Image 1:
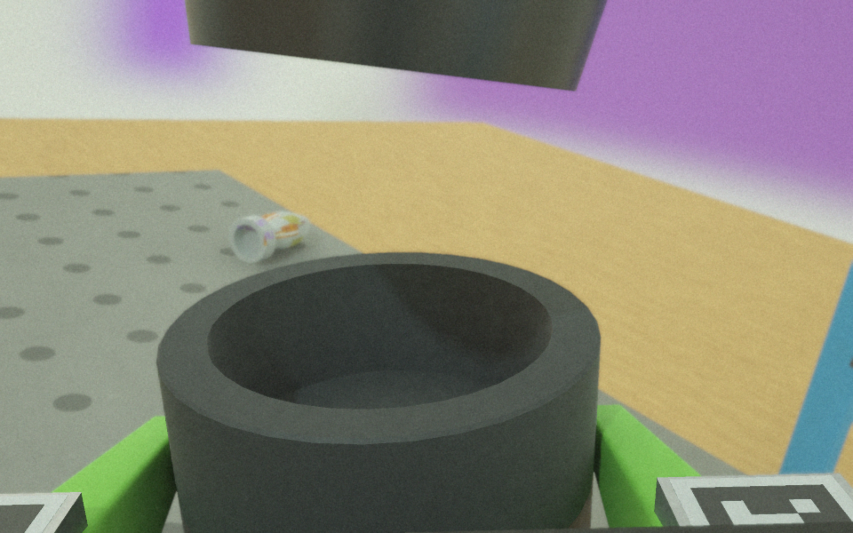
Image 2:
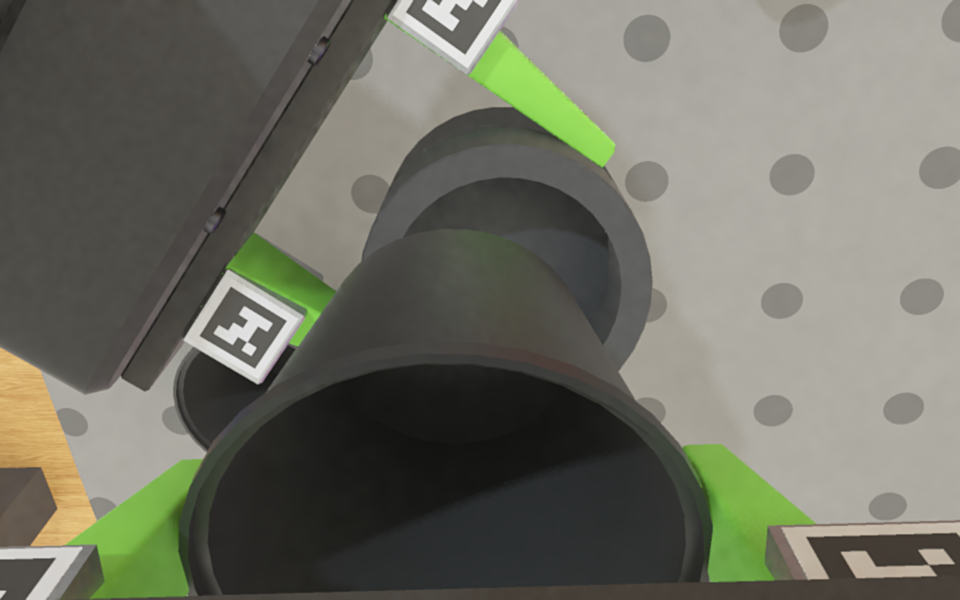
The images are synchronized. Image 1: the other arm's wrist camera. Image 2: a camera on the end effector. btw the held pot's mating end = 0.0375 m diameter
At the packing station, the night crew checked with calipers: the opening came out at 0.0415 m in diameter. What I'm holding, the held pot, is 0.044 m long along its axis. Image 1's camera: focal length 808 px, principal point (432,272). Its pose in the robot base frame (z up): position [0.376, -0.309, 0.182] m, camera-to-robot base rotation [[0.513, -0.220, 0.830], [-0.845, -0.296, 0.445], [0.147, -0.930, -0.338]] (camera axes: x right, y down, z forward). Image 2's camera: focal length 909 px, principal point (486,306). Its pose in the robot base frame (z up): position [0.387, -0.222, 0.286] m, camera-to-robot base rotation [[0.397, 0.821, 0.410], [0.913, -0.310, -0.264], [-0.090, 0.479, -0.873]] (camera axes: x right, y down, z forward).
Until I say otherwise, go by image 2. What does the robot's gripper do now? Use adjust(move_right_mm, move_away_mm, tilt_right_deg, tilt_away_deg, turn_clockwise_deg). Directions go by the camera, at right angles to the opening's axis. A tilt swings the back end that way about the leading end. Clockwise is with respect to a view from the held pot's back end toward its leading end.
adjust(8.1, 2.6, -1, -11, 0)
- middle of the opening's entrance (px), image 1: (381,322)
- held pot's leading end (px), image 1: (386,68)
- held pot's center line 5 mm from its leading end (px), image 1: (392,16)
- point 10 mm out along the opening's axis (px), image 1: (377,244)
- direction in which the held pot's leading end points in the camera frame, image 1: [-0.12, 0.96, 0.24]
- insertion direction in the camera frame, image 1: [0.02, 0.93, 0.36]
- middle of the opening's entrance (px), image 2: (505,291)
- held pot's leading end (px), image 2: (454,344)
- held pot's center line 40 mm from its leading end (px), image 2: (448,547)
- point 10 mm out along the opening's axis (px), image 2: (506,311)
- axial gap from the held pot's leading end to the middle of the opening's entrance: 31 mm
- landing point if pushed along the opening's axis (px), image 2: (460,277)
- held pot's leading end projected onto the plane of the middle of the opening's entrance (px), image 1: (398,351)

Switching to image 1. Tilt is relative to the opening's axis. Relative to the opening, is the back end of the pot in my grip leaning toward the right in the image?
Yes

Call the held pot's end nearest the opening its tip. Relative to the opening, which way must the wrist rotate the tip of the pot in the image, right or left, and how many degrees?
Right, 8.6 degrees
